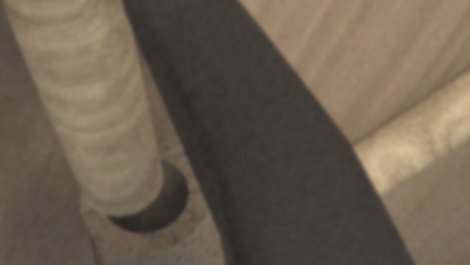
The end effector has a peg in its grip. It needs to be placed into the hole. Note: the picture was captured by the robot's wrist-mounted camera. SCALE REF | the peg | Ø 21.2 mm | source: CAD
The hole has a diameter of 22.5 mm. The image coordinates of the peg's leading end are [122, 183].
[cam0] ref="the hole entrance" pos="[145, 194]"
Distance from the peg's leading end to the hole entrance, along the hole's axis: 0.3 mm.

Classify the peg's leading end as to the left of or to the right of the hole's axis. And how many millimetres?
4.5 mm left
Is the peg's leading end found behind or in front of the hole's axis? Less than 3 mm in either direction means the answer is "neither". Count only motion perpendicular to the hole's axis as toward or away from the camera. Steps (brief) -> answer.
Tip at [122, 183], hole at [145, 194]
Gap along the axis ≈ 0.3 mm
Pushed straight in, it lands at [122, 183]
Its miss has a component of 17.1 px away from the viewer
Scale that way ≈ 3.28 px/mm
Offset = 17.1 / 3.28 = 5.2 mm
=> behind
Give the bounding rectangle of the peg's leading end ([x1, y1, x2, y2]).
[90, 155, 155, 212]
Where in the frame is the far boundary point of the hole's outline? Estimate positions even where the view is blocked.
[133, 160]
